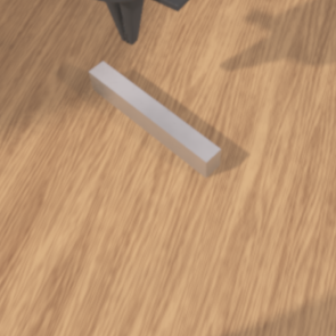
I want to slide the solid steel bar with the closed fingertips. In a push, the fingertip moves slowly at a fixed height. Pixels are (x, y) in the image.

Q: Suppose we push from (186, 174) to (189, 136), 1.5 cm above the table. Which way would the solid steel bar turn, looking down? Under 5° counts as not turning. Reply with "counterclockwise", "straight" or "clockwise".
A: counterclockwise
